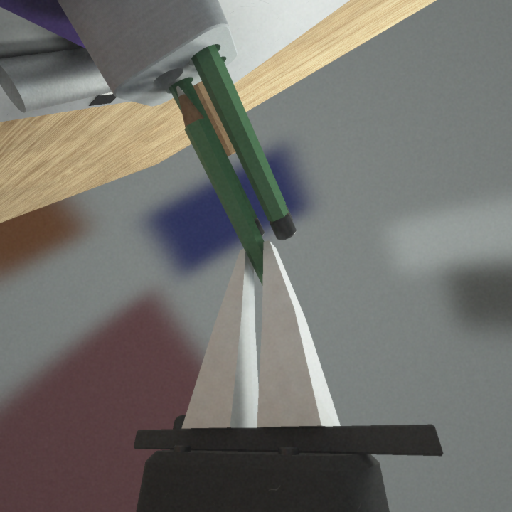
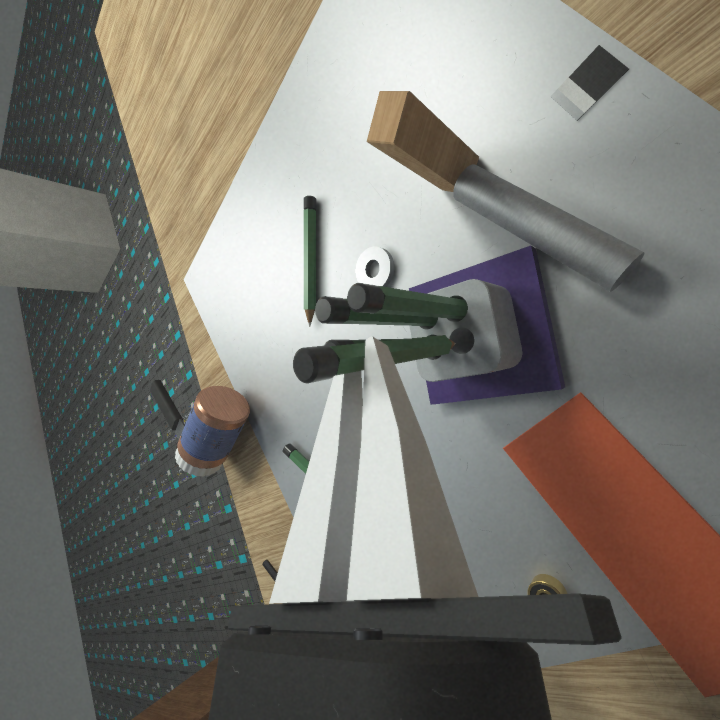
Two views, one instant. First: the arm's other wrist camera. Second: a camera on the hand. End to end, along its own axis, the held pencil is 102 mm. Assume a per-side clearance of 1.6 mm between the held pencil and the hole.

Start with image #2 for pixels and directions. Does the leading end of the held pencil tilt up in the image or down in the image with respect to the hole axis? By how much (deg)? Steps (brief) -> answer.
Leading end at (454, 343)
50 mm back along its center line: (401, 351)
If it were straight, that would be at (398, 346)
The difference has a component of 5.1 px down in the image
At about 2.6 px/mm, that's 5.1 / 2.6 = 2.0 mm
Its rear end leans asin(2.0 / 50) = 2° that way, so its leading end points up in the image
Answer: up, 2 degrees
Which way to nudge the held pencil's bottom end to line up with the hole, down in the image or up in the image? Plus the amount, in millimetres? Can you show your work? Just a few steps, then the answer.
Leading end at (454, 343), hole at (461, 340)
Gap along the axis ≈ 4.1 mm
Pushed straight in, it lands at (458, 343)
Its miss has a component of 2.5 px down in the image
Scale that way ≈ 2.02 px/mm
Offset = 2.5 / 2.02 = 1.2 mm
Answer: up, 1.2 mm
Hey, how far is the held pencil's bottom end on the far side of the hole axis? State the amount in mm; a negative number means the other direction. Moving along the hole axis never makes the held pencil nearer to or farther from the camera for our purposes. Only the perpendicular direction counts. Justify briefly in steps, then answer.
Image #2: leading end at (454, 343), hole at (461, 340)
Image #1: leading end at (177, 86), hole at (167, 78)
Let g be the gap along the axis, d the offset away from image #2's camera, and s the offset downward in image #2
s ≈ 1.2 mm
In image #2 it looks 3.3 mm out along the axis: 0.4 g + 0.91 d - 0.01 s = 3.3
In image #1 it looks 3.6 mm out along the axis: 0.96 g - 0.01 d - 0.27 s = 3.6
Solving: g = 4.1 mm, d = 1.8 mm
Answer: 1.8
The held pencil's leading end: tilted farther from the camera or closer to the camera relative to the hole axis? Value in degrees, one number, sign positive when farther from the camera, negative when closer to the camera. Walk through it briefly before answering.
If it were straight, the held pencil would be seen about 25° from end-on
It's seen about 24° from end-on
Its rear end leans 25 - 24 = 1° closer to the camera, so its leading end points farther from the camera
Answer: 1
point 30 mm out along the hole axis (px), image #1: (207, 154)
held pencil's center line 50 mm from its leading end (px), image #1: (235, 206)
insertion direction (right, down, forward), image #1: [-0.43, -0.83, -0.36]
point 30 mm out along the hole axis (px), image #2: (432, 341)
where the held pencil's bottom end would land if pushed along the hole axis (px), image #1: (171, 74)
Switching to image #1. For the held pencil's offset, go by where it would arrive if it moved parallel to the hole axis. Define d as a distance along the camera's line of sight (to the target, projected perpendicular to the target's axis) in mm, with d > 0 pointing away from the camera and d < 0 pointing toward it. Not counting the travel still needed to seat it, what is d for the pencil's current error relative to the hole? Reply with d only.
-1.3
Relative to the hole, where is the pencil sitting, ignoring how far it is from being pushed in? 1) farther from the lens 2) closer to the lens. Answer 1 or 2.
2
